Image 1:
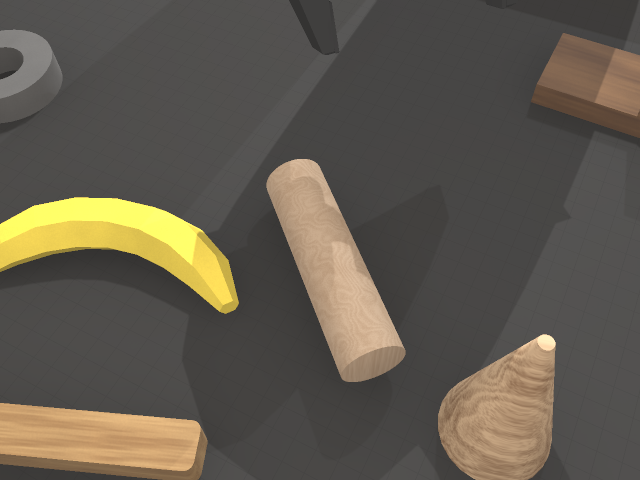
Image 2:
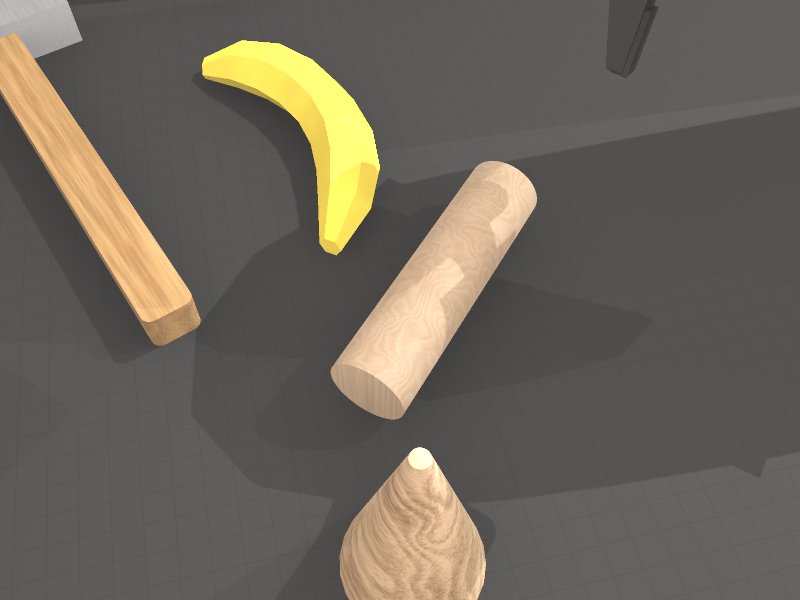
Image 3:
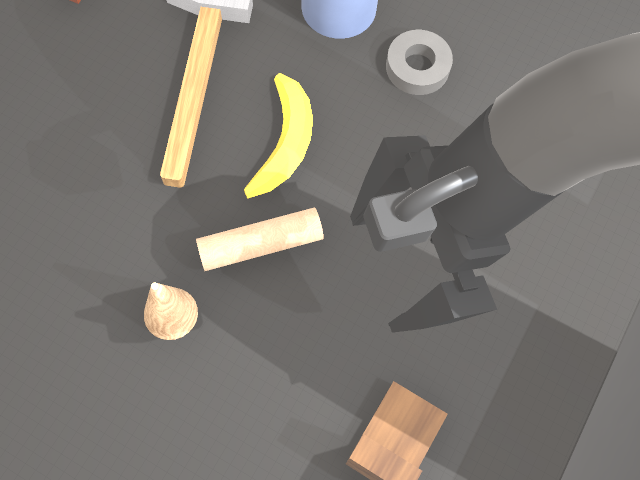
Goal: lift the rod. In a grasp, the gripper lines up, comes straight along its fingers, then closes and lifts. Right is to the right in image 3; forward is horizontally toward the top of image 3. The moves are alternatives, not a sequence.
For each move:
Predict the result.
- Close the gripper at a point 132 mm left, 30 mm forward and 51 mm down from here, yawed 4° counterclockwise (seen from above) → It's held firmly, and lifts cleanly.
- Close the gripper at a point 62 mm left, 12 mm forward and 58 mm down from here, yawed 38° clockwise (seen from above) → A finger hits the rod on the way in.
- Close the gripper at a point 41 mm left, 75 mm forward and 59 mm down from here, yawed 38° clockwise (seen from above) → A finger catches its edge, and pushes it aside.
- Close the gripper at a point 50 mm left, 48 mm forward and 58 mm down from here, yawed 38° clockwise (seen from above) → It slips out as the fingers close.
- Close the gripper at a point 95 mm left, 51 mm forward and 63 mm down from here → A finger hits the banana on the way in.
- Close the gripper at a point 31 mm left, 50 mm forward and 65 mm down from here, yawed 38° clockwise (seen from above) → The fingers miss it, and close on air.
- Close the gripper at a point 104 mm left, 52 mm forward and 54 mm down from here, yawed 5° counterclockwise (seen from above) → It's held firmly, and lifts cleanly.
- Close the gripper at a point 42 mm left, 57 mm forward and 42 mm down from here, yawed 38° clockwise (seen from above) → The fingers miss it, and close on air.
